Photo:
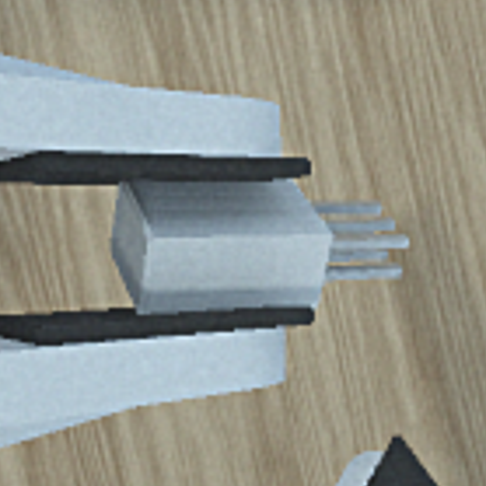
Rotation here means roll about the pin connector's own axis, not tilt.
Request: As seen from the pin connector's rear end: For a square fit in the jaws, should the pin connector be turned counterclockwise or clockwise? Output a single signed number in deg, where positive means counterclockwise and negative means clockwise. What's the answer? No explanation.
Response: +31
